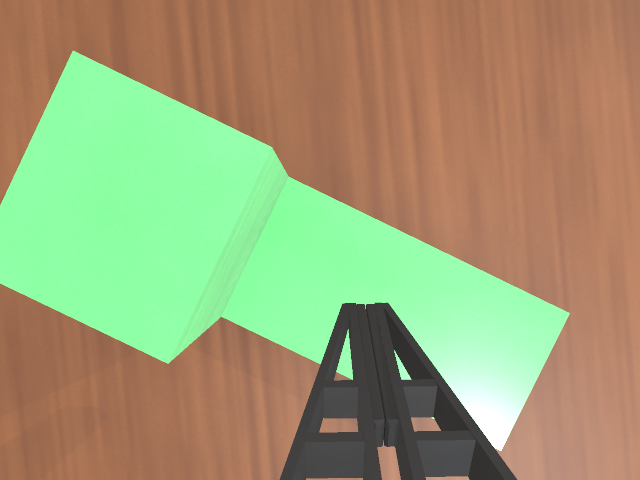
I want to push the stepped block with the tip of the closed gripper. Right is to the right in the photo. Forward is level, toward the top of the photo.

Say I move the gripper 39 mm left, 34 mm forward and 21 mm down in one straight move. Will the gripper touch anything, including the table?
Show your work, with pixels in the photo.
Path of the gripper's tip: [364, 313] to [211, 173]
Height above the table: 50 mm to 29 mm
After 29 mm, a finger hits the stepped block at [215, 264].
Answer: Yes.

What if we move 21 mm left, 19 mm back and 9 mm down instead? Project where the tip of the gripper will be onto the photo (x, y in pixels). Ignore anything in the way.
[276, 385]

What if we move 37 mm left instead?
[197, 314]

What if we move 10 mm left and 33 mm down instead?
[321, 293]

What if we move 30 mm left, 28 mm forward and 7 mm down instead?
[235, 190]
